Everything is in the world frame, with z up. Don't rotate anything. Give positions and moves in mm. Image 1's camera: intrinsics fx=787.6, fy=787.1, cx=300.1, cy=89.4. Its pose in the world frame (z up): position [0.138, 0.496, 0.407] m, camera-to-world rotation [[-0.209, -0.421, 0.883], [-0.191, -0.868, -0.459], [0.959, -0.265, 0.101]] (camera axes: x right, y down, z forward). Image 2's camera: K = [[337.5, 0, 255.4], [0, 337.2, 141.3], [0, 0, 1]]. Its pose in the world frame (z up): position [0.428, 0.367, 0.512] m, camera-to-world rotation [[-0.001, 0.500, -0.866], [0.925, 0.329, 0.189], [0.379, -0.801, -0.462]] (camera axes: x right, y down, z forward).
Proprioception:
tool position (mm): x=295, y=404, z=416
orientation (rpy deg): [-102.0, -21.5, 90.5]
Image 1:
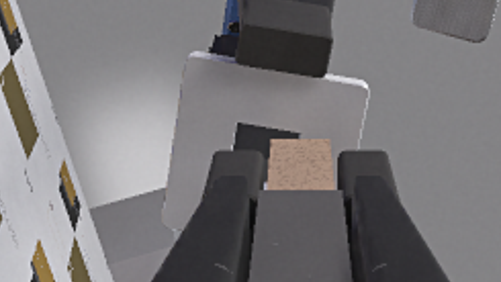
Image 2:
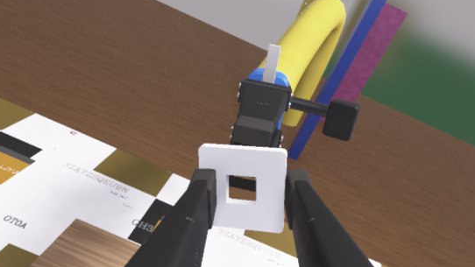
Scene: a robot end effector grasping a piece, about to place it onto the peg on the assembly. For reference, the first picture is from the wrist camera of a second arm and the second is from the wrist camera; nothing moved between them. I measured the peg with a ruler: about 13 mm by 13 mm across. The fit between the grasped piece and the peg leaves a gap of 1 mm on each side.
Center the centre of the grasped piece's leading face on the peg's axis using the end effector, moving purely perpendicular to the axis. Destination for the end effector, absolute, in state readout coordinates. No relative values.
x=293, y=403, z=424
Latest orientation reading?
[-102.0, -21.5, 90.5]
